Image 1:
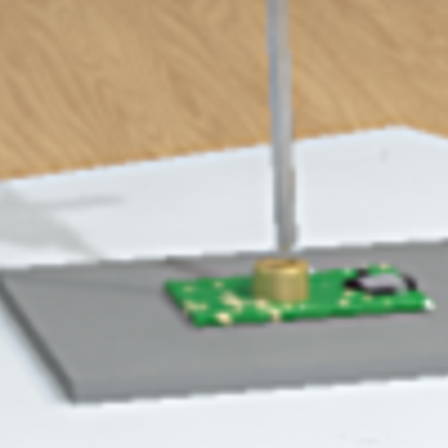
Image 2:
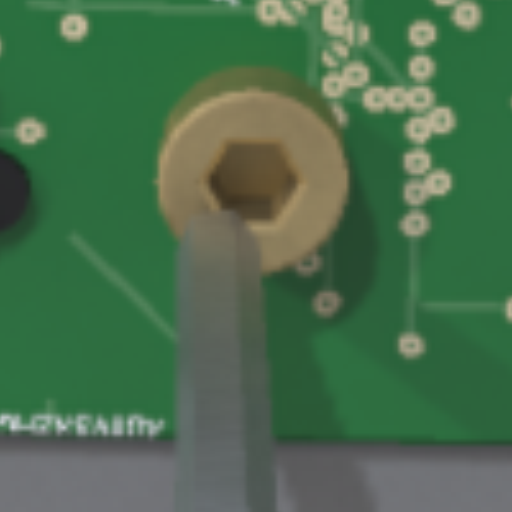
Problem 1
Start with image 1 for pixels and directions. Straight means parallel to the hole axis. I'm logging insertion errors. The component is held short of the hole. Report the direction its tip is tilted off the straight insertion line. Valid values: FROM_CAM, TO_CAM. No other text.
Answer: TO_CAM
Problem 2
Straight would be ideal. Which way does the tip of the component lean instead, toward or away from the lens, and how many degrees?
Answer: Toward the lens, 2.5°
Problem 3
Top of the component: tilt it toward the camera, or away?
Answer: Toward
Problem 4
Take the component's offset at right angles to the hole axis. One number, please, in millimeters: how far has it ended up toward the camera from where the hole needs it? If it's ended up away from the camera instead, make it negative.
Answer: -3.5 mm
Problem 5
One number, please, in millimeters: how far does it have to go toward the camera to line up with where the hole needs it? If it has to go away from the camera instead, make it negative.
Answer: +3.5 mm
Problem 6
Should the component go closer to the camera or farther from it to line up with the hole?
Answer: Closer
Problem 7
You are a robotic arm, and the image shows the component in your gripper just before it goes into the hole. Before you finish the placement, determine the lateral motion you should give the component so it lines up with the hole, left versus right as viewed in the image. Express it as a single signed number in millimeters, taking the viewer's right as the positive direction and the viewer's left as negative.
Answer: -1.2 mm
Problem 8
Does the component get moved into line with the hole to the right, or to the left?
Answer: left
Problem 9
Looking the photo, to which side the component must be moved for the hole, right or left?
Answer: Left
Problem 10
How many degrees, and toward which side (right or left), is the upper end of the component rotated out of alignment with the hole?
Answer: 2.1° to the left
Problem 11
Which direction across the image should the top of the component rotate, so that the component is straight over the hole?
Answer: Right
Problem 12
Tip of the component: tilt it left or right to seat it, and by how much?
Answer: Left by 2.1°
